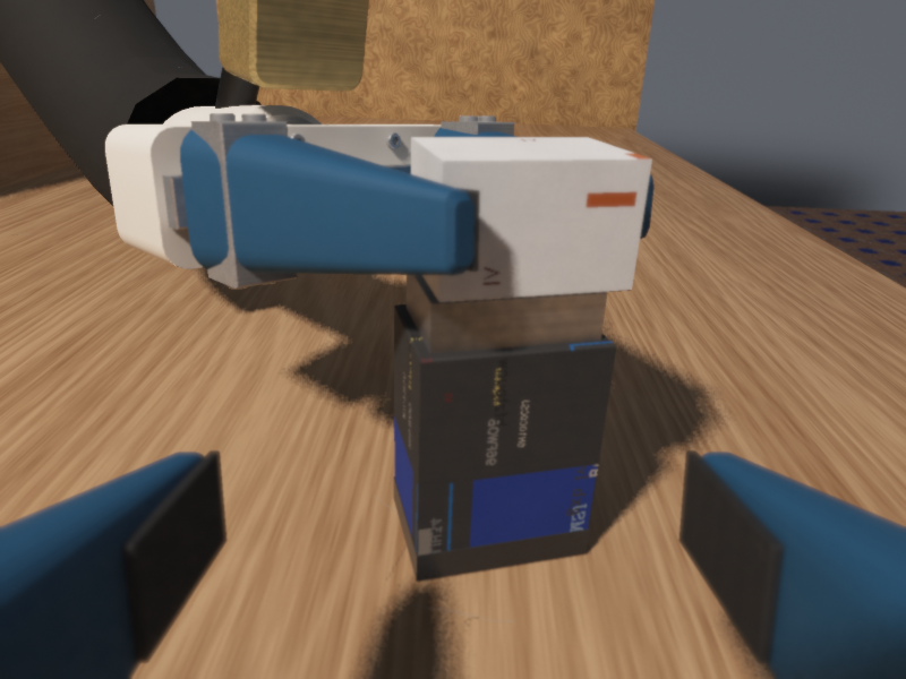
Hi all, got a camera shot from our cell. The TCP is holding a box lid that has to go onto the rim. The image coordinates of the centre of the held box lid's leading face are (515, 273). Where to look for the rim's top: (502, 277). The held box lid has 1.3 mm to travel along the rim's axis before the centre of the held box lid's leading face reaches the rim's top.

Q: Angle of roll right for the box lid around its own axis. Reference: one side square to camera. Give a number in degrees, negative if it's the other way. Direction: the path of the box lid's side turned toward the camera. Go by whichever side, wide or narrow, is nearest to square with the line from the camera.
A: 21

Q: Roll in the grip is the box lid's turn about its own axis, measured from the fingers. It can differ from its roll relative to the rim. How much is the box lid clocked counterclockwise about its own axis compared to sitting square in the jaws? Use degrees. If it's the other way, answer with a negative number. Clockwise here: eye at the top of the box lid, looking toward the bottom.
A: -27

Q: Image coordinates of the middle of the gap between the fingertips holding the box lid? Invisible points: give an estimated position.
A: (567, 219)

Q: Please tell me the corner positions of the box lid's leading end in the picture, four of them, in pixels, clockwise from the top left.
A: (410, 257), (574, 250), (631, 290), (439, 302)

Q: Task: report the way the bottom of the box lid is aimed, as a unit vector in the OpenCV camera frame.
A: [-0.03, 0.91, 0.42]

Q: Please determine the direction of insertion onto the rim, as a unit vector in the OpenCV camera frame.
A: [-0.03, 0.91, 0.42]

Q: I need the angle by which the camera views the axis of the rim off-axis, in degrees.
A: 71°

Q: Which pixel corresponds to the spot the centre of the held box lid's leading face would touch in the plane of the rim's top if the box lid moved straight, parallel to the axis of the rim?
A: (514, 278)
